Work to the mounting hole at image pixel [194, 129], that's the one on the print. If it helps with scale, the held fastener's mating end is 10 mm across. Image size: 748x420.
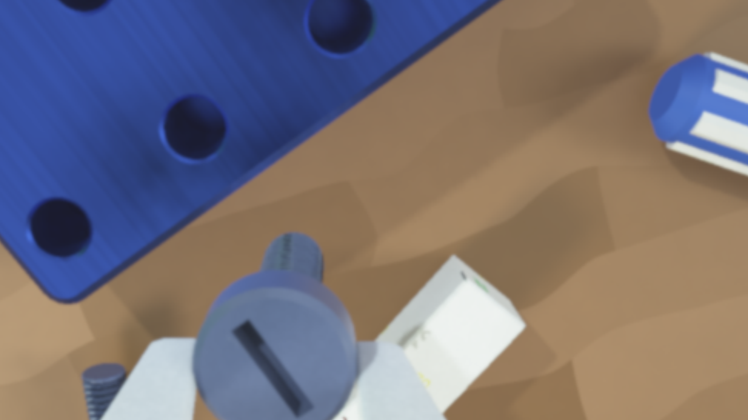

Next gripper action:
Tilt the held fastener's tail end 3° right and 3° down in the image, pivoting on its leading end. Shift the held fastener 17.5 mm left and 18.4 mm up in the image. Then push it straight in.
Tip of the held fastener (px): x=294, y=260
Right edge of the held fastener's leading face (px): x=323, y=260
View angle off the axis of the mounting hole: 11°
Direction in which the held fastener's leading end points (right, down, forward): [0.07, -0.30, 0.95]

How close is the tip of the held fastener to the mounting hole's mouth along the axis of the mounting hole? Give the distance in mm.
Unclear from nearly end-on: about 12 to 31 mm. A side view would settle it.
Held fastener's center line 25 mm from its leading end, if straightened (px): x=296, y=312
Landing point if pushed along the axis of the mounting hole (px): x=293, y=230
